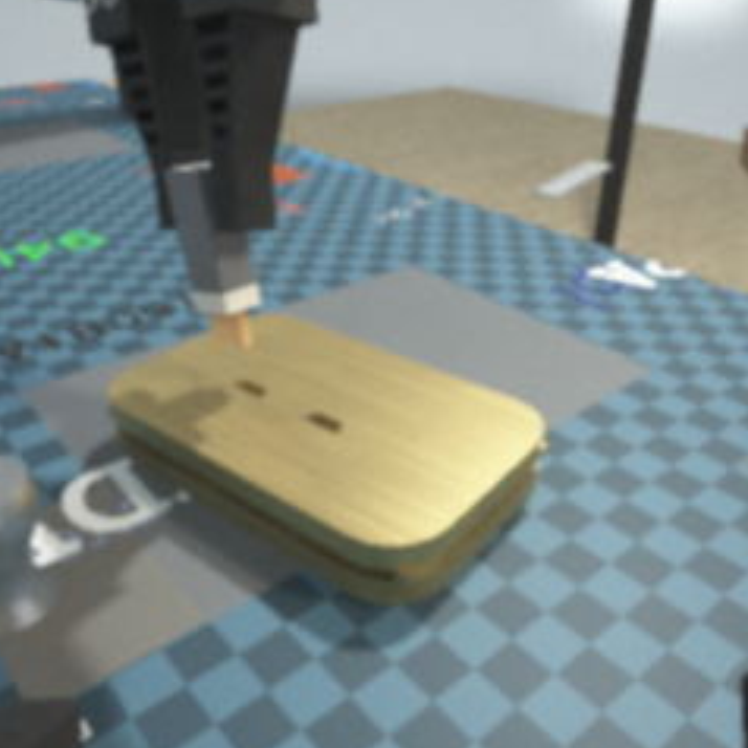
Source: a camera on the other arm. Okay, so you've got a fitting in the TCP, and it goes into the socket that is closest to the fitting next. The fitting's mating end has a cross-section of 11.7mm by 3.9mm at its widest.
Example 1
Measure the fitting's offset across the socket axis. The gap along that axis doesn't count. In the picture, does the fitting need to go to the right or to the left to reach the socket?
It needs to go to the right.
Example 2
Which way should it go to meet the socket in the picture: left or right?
Right
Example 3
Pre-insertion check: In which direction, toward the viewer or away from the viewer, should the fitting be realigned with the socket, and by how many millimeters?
Toward the viewer, 4.2 mm
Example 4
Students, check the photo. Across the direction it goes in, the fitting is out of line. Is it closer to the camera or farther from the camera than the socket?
Farther
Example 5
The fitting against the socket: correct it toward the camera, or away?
toward the camera
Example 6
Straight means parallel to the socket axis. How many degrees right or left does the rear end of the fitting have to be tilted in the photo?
5° right.
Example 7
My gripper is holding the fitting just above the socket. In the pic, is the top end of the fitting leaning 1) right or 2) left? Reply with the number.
2
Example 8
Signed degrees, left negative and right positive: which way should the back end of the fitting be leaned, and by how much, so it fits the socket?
+5°
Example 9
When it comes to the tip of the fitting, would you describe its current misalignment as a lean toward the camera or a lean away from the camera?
Toward
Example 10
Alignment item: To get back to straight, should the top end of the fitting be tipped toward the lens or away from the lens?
The top end should be tipped 11° toward the lens.
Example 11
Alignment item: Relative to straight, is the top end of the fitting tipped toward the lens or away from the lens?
The top end is tipped 11° away from the lens.
